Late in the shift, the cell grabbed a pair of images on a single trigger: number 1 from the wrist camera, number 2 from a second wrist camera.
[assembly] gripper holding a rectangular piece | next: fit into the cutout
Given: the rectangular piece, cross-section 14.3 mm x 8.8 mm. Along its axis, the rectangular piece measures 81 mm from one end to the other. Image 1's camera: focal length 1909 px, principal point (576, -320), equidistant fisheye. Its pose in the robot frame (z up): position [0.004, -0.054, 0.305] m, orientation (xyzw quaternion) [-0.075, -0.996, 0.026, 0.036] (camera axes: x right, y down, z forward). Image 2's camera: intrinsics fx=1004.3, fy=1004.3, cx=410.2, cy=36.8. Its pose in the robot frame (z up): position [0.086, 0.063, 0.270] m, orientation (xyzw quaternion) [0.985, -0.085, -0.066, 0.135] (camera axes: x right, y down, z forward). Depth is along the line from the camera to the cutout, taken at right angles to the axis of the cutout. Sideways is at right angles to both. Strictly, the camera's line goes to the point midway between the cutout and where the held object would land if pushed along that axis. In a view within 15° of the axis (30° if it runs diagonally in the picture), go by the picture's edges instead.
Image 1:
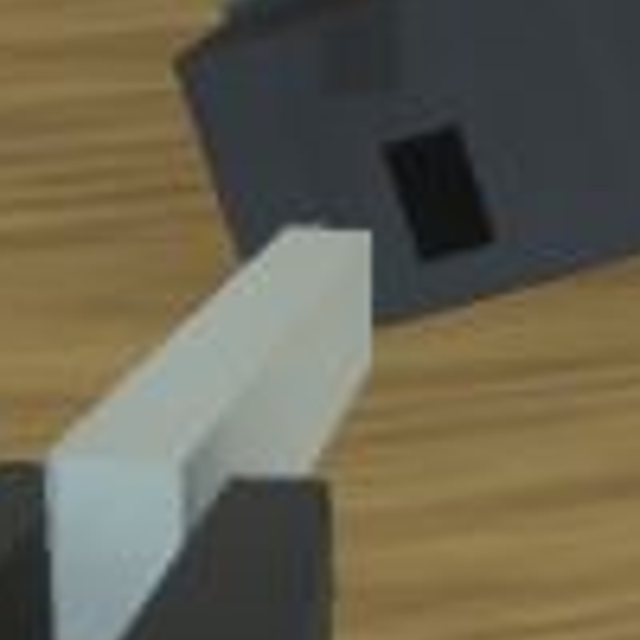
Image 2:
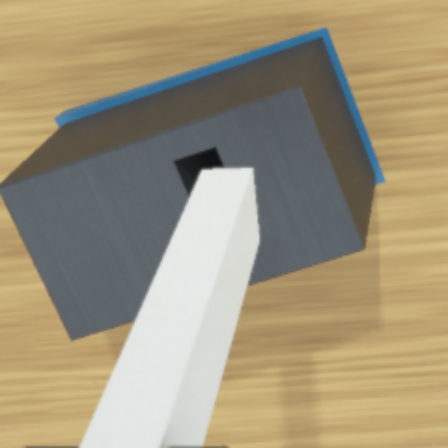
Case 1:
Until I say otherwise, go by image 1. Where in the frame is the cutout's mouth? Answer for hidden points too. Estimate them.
(439, 194)
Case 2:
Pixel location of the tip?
(329, 296)
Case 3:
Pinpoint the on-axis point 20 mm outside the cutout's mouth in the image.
(423, 239)
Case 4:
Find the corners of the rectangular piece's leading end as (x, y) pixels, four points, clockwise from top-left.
(286, 227), (370, 230), (372, 363), (288, 360)
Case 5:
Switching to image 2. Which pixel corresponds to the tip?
(231, 205)
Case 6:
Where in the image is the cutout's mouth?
(208, 186)
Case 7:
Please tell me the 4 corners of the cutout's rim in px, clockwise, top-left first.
(173, 160), (215, 146), (243, 211), (201, 225)
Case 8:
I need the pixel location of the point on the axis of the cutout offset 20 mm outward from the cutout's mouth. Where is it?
(183, 230)
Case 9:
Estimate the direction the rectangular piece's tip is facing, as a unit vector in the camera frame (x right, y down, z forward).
[0.00, -0.32, 0.95]
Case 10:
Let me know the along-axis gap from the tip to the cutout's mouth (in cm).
2.24 cm
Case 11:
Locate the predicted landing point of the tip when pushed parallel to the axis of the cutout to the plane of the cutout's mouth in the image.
(253, 158)
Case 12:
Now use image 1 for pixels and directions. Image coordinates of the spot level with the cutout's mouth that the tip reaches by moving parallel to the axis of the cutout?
(356, 240)
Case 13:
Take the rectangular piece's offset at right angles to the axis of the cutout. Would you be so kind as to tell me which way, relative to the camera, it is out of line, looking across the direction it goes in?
Away from the camera
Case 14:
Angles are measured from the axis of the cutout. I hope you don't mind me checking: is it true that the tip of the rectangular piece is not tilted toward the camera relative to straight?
Yes
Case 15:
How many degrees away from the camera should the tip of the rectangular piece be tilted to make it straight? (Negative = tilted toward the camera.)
-3°
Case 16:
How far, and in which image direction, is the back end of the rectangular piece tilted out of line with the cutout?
3° to the left
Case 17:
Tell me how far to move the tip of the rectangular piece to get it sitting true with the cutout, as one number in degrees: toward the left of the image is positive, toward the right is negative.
3°
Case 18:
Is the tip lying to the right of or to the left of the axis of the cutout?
left
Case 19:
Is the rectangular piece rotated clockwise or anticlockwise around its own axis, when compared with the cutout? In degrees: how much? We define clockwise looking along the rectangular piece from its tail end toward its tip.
clockwise, 17 degrees
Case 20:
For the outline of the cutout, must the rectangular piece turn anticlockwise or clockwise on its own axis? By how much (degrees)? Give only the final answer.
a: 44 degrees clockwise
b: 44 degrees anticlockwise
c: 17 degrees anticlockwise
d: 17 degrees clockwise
c
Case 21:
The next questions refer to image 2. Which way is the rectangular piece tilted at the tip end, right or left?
Left
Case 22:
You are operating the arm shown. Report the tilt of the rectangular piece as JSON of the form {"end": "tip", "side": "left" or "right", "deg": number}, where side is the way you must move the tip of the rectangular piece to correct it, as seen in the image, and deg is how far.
{"end": "tip", "side": "right", "deg": 3}
